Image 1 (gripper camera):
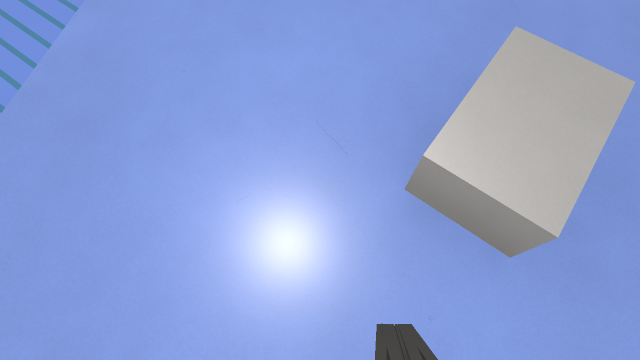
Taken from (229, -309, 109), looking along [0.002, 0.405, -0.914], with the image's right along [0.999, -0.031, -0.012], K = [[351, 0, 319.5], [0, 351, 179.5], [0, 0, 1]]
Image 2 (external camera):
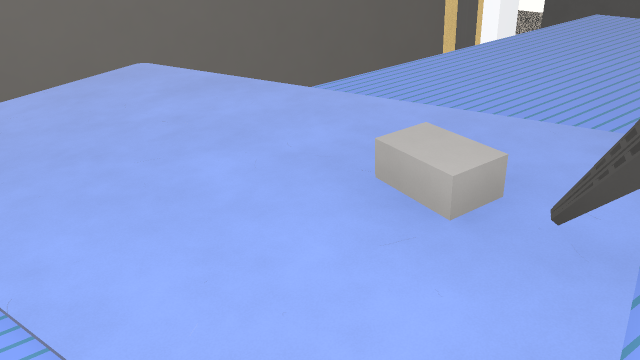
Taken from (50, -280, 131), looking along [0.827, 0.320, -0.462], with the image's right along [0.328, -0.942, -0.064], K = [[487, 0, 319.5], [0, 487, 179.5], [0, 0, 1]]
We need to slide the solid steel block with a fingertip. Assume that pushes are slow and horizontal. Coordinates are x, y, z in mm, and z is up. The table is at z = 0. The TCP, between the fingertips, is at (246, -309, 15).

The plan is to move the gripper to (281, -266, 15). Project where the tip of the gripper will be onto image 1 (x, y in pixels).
(495, 169)

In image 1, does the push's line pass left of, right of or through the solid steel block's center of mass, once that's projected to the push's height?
Through it

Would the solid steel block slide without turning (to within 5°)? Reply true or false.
true

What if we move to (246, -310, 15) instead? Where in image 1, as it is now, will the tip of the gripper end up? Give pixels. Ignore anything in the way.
(394, 336)
